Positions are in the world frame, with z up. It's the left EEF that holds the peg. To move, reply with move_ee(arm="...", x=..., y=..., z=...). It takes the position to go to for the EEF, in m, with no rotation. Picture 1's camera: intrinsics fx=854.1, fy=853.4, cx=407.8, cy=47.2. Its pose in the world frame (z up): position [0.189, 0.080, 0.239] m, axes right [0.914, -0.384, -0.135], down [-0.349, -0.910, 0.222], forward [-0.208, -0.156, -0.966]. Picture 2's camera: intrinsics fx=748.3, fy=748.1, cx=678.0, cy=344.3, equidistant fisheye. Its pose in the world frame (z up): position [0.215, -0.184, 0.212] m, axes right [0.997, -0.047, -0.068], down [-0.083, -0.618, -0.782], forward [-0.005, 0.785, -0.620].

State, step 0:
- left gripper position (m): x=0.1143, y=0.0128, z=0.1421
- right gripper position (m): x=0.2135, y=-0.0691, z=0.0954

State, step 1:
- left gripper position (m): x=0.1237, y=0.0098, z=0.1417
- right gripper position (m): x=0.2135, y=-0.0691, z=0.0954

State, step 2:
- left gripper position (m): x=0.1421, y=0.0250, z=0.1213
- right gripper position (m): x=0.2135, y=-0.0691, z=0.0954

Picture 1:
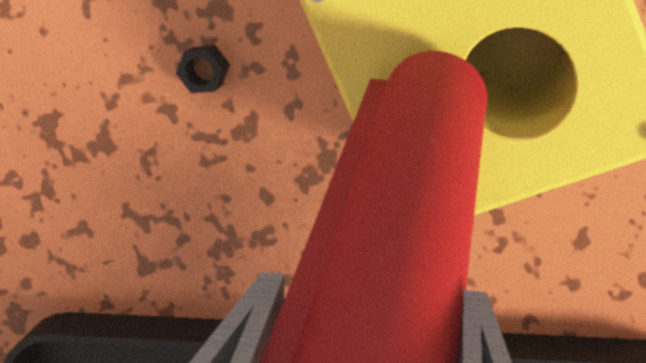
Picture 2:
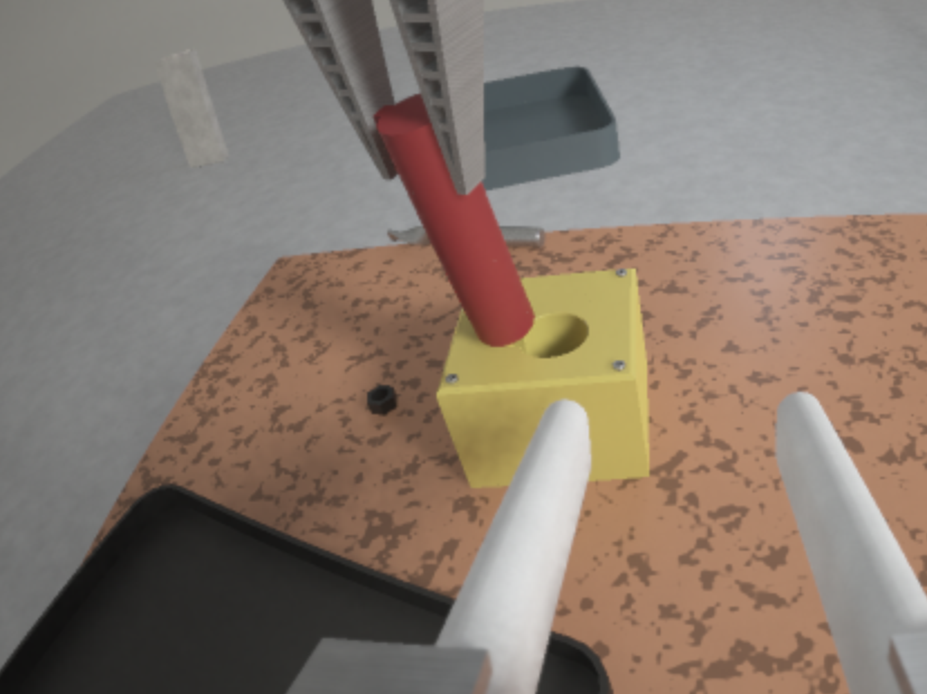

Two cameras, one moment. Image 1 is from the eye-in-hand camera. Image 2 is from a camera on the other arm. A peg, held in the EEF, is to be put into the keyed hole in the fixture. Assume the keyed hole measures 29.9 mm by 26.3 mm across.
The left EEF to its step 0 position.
move_ee(arm="left", x=0.1143, y=0.0128, z=0.1421)
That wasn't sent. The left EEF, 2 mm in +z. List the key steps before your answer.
Now at x=0.1421, y=0.0250, z=0.1213
Move by x=0.0000, y=0.0000, z=0.0020
x: 0.1421 + 0.0000 = 0.1421
y: 0.0250 + 0.0000 = 0.0250
z: 0.1213 + 0.0020 = 0.1233
So: move_ee(arm="left", x=0.1421, y=0.0250, z=0.1233)
